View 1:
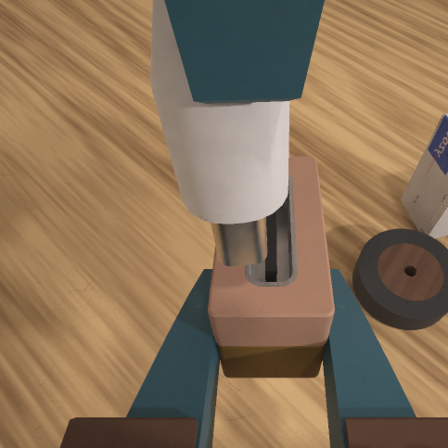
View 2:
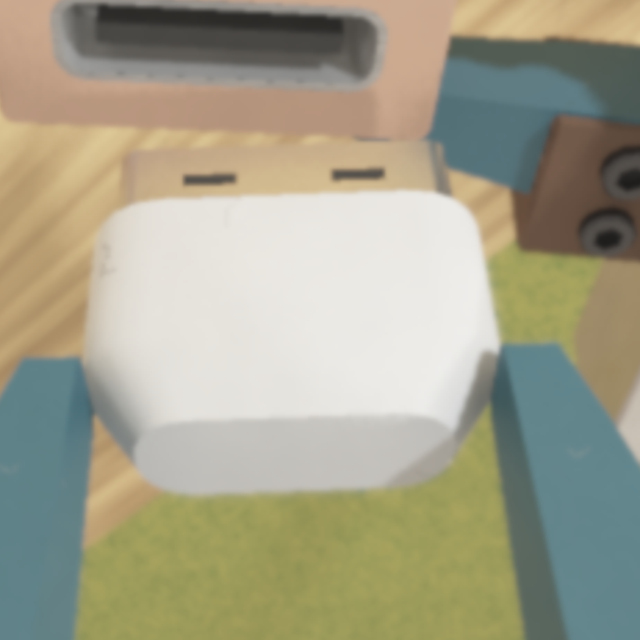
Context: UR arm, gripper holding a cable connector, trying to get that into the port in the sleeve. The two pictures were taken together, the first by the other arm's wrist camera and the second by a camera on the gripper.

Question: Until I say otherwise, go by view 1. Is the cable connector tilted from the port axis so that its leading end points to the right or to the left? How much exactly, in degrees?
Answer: 1 degree right
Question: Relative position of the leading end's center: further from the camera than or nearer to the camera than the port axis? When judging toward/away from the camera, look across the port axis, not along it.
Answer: nearer
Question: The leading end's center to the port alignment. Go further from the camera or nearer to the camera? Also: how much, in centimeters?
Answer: 0.5 cm further
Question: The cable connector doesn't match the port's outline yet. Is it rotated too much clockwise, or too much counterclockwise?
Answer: It's rotated too much counterclockwise.
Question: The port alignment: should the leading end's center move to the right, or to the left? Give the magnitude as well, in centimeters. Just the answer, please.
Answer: 0.5 cm right
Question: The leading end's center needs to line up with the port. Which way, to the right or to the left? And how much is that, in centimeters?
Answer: 0.5 cm right
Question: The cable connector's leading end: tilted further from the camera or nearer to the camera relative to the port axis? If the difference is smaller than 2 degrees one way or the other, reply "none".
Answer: none
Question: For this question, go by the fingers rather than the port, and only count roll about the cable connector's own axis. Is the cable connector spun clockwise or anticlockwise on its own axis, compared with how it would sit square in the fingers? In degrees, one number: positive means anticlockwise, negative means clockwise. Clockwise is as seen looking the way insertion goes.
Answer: 0
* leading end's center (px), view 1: (239, 196)
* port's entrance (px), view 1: (271, 221)
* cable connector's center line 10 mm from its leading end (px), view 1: (232, 135)
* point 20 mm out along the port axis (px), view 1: (271, 116)
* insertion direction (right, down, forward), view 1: [0.00, 0.61, 0.79]
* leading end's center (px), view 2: (283, 172)
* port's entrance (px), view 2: (220, 44)
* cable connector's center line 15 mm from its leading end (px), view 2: (289, 309)
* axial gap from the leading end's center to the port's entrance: 1.1 cm
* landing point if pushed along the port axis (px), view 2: (280, 93)
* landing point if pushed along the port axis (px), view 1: (243, 244)
